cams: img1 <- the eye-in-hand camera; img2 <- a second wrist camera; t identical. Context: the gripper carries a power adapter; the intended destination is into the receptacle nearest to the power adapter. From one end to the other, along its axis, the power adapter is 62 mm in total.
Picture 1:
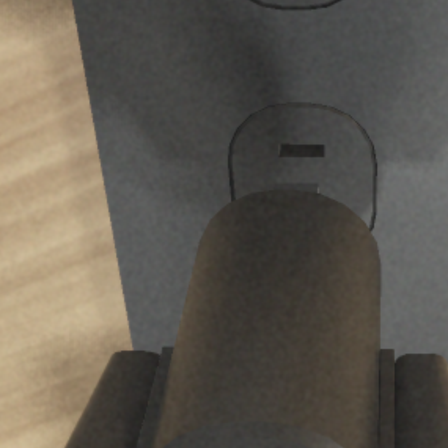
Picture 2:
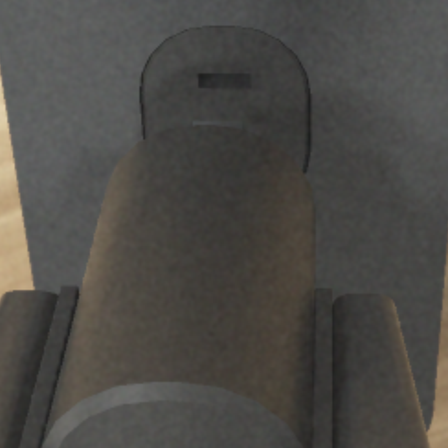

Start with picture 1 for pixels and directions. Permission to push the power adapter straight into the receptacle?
Yes. It's lined up and straight, so push it straight in.

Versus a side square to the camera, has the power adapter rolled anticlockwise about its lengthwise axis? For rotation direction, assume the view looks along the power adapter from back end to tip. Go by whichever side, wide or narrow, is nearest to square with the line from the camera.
yes
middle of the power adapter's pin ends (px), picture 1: x=298, y=223
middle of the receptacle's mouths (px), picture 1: x=303, y=187
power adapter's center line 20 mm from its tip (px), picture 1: x=288, y=304
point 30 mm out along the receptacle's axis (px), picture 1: x=289, y=301
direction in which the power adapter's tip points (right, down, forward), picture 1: [0.02, -0.65, 0.76]
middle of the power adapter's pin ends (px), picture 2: x=220, y=168
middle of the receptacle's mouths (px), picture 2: x=226, y=123
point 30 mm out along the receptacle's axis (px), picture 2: x=210, y=250
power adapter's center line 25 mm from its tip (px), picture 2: x=206, y=283
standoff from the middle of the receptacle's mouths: 11.0 mm
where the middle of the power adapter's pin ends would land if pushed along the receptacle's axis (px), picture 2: x=226, y=125
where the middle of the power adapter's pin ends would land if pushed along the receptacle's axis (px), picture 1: x=303, y=185
